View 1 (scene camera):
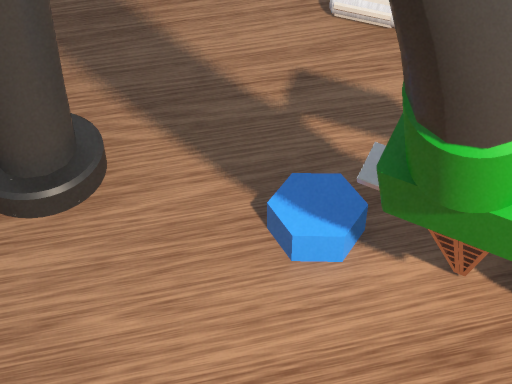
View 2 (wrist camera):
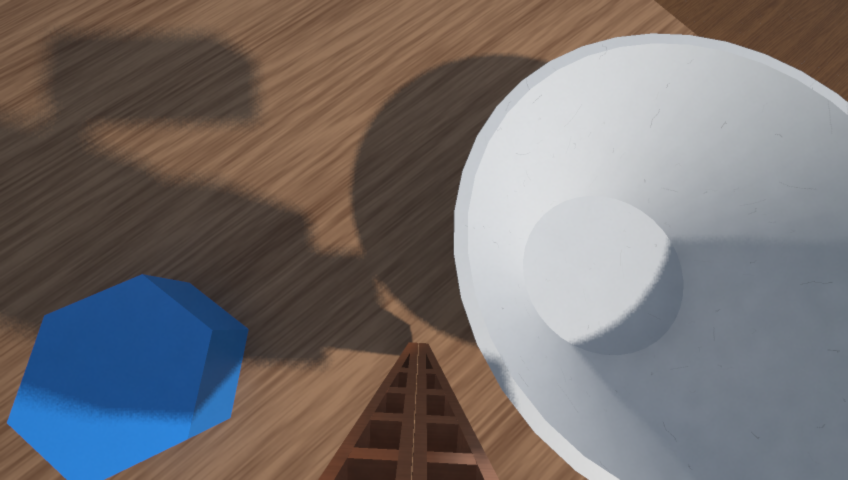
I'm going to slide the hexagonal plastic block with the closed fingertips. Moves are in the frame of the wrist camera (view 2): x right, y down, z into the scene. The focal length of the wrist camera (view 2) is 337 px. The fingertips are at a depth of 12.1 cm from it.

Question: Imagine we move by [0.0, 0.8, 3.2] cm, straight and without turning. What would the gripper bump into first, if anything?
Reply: The table
